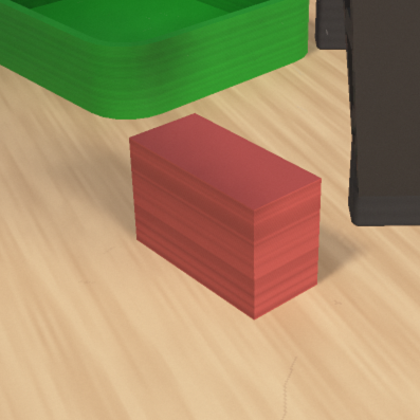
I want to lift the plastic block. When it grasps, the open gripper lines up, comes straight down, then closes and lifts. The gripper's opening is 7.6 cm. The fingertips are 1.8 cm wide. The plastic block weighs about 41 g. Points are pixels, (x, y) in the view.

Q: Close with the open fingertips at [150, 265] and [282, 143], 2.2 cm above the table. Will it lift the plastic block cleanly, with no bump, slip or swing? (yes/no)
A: yes
